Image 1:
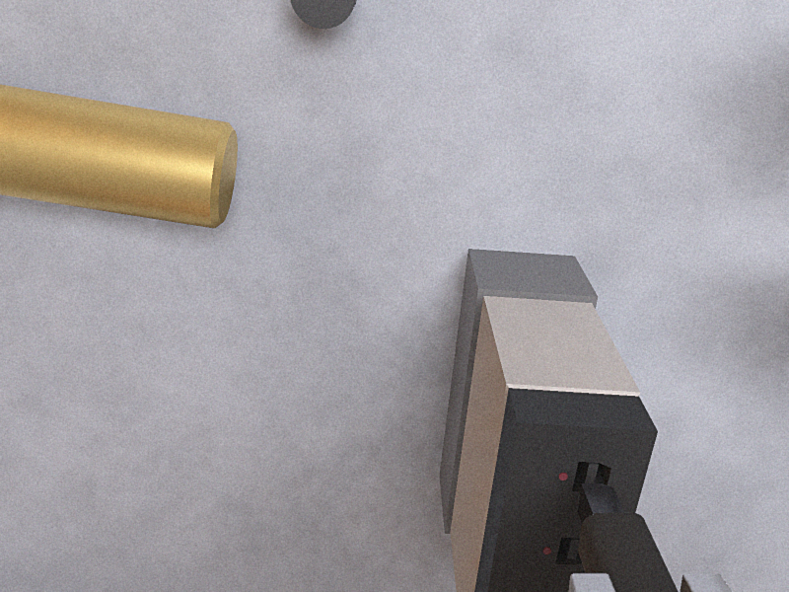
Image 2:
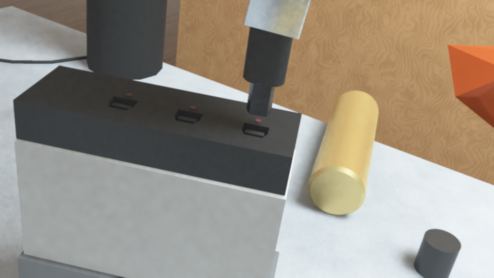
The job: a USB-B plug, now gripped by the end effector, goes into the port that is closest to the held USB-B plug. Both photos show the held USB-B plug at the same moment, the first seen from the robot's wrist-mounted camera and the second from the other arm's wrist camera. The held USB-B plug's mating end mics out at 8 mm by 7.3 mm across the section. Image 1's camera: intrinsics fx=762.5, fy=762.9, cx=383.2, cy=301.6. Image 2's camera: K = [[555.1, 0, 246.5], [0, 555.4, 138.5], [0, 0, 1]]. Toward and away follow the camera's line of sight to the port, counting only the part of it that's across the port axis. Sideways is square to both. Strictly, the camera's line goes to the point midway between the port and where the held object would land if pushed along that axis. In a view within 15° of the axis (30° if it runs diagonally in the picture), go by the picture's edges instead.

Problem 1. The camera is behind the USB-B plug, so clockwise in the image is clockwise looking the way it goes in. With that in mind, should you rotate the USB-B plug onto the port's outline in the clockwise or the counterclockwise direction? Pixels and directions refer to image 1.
Rotate it in the clockwise direction.
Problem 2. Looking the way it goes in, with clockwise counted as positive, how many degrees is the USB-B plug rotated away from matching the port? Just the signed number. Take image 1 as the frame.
-4
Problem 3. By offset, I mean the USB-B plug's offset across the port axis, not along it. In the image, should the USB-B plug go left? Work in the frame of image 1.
No
